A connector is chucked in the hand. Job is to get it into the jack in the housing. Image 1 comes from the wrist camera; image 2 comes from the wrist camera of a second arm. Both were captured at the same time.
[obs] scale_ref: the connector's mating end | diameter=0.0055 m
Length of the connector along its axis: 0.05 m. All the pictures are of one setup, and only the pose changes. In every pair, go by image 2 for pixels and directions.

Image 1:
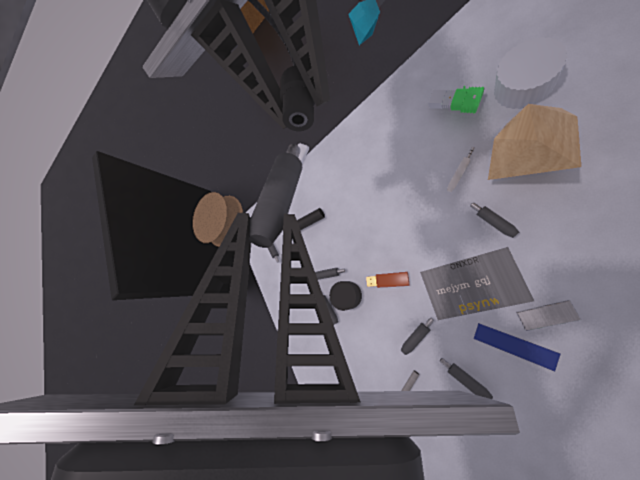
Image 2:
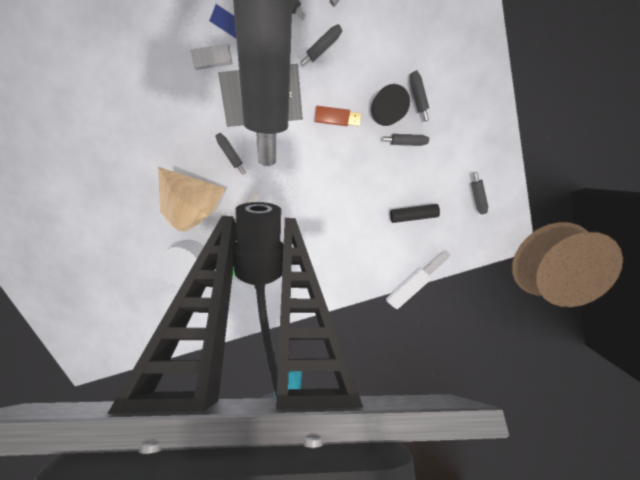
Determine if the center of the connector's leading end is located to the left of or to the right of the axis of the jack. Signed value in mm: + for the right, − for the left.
2.6

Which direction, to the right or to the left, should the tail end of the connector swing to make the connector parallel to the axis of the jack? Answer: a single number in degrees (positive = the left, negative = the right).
-2

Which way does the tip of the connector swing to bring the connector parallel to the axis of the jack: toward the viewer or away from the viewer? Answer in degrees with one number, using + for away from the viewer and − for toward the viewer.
-18

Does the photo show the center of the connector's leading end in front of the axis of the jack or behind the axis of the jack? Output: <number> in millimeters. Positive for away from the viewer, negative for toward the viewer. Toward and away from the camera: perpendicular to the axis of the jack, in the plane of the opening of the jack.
0.6
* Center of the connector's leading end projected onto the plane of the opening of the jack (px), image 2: (267, 208)

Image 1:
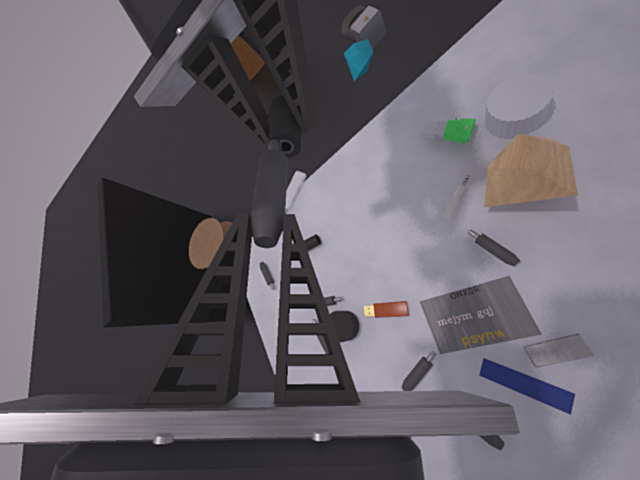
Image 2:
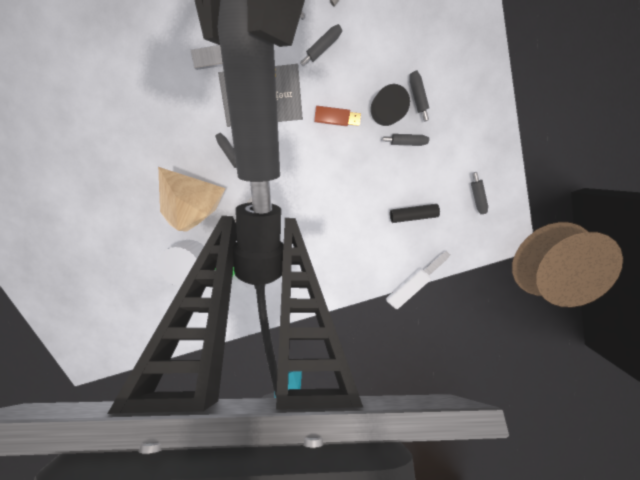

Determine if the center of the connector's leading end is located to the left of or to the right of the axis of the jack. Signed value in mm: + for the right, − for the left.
1.1

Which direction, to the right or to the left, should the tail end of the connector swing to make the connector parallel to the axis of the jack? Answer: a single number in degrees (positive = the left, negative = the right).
-4

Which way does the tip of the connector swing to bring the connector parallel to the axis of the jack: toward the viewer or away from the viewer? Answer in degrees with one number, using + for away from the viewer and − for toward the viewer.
-4

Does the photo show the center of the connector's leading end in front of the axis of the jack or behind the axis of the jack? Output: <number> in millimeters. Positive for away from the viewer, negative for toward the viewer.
-4.2
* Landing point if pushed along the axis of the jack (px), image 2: (262, 213)
